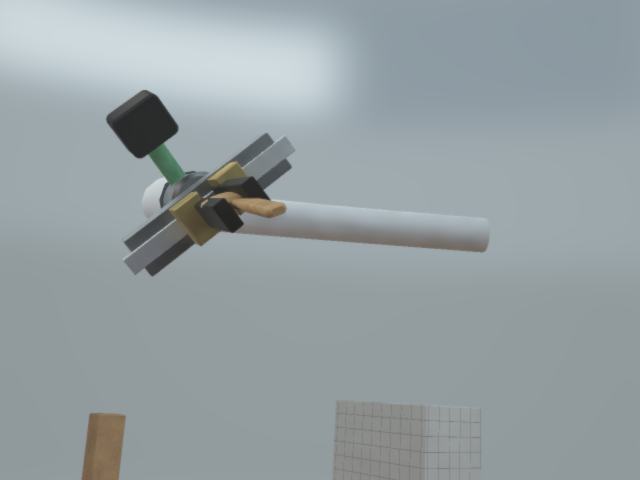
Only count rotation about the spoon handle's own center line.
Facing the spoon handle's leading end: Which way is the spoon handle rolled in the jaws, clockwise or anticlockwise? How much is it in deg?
clockwise, 20 degrees
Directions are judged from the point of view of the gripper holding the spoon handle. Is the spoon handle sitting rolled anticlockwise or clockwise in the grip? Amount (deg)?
anticlockwise, 20 degrees
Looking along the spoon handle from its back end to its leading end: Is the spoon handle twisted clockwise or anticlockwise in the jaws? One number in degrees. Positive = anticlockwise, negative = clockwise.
20
